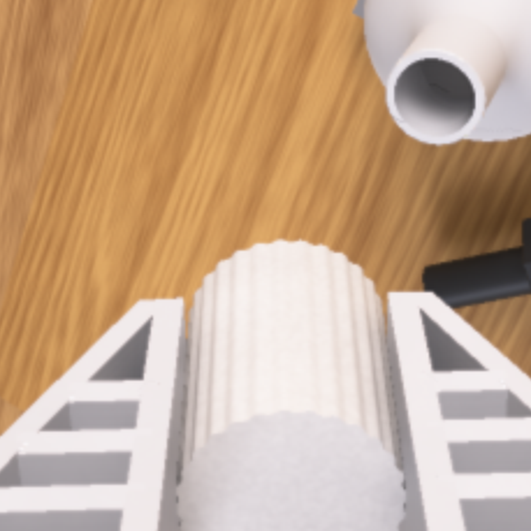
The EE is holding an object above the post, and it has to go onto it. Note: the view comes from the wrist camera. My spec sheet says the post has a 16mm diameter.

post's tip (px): (434, 97)
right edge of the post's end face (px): (484, 103)
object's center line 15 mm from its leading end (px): (288, 408)
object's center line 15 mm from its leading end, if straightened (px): (240, 393)
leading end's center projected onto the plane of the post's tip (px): (437, 93)

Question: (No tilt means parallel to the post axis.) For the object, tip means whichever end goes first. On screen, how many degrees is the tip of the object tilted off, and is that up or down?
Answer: 5°, up

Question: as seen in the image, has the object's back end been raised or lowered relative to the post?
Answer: it's been lowered.

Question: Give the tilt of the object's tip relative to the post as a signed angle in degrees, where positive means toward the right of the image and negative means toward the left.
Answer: -19°

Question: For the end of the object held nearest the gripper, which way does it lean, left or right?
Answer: right

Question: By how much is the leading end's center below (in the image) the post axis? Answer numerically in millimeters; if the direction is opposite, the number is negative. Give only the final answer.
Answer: -0.7

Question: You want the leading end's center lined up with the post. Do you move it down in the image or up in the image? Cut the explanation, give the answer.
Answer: down
